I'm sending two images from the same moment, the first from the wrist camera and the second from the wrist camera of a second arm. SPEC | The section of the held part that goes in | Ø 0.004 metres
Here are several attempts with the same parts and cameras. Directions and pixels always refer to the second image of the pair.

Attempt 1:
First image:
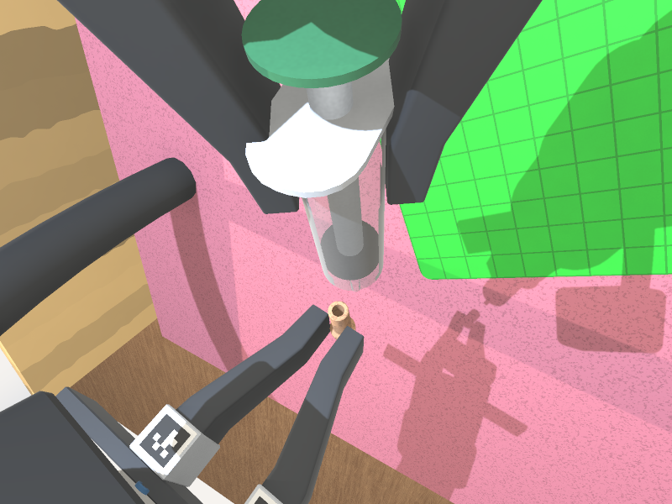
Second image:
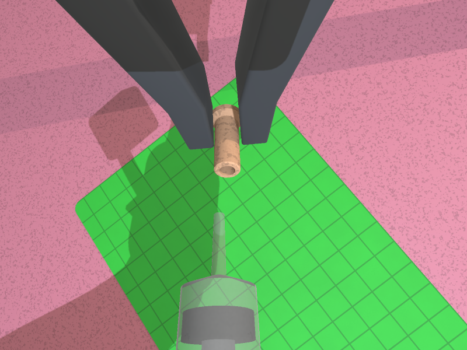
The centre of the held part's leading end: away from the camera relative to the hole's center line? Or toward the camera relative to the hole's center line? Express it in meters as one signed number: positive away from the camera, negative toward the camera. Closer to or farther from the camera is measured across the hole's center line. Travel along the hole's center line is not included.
0.008

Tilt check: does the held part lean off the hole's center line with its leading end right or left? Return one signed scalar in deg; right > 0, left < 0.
0

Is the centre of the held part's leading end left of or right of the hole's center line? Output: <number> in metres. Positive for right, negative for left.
-0.002
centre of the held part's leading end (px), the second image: (219, 214)
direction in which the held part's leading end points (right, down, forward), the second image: [-0.02, -0.81, 0.58]

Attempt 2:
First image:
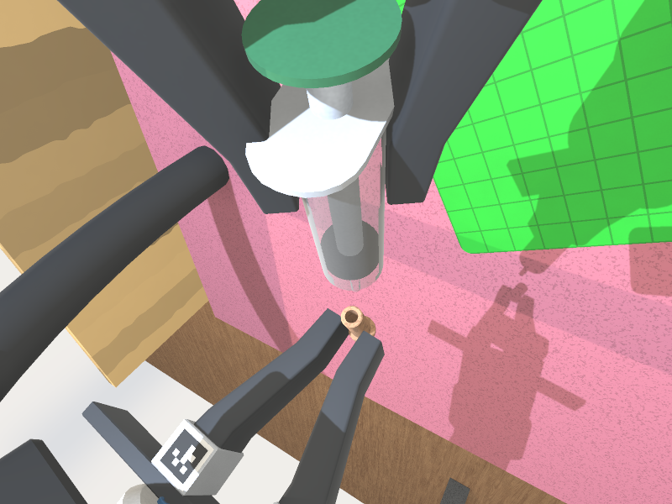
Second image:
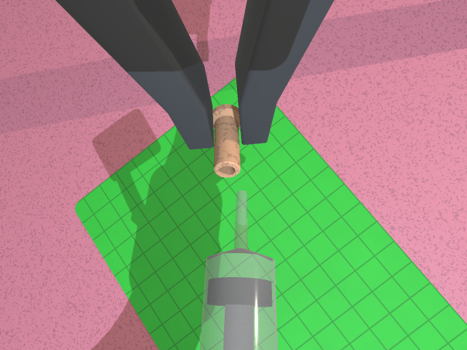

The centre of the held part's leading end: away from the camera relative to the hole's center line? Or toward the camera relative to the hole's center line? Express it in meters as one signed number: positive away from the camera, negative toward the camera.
0.009

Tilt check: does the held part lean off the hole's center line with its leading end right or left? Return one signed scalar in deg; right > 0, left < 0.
3

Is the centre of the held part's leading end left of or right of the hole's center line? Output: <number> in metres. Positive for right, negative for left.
0.004
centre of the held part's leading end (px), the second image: (241, 192)
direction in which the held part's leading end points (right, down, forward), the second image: [0.03, -0.89, 0.45]
